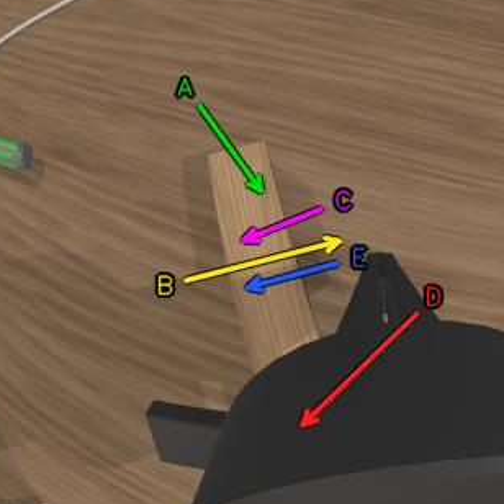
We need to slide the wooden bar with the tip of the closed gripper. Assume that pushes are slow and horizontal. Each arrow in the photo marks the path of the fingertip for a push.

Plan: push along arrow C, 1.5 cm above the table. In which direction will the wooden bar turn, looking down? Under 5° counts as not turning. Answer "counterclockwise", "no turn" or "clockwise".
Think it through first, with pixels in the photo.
The push goes from (321, 209) to (243, 240).
In the photo, it goes mostly left.
The center of mass is at (267, 275).
The push's line passes above the center of mass.
Pushing left, above the center of mass, turns it counterclockwise.
Answer: counterclockwise
